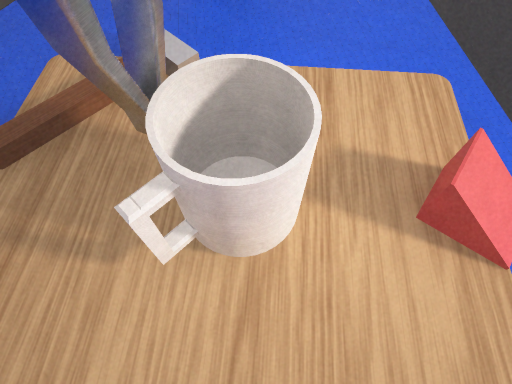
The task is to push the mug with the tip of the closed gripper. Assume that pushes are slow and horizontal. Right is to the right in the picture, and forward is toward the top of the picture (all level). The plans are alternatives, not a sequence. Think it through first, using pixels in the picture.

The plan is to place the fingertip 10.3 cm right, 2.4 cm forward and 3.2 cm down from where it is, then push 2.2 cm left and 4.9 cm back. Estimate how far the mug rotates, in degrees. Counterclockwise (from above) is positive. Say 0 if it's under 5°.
Center of mass: (232, 178)
Path: (299, 134) to (273, 187)
Looking along the push, its line passes 2.1 cm left of the center of mass.
Pushing on the left turns it clockwise.
Answer: -16

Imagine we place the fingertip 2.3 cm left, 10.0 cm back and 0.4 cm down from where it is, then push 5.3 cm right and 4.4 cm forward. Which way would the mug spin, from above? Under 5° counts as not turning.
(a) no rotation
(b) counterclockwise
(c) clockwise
Center of mass: (232, 178)
Path: (84, 280) to (192, 206)
The line of the push goes through the center of mass.
That leaves almost no lever to turn it.
Answer: a

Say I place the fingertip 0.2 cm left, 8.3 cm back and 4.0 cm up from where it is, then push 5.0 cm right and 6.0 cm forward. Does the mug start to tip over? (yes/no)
Center of mass: (232, 178)
Path: (93, 216) to (217, 113)
The push is 8.3 cm up, and the edge of the base is 4.8 cm past the center of mass.
Tipping takes table friction over about 0.6, and most tables have less.
Answer: no
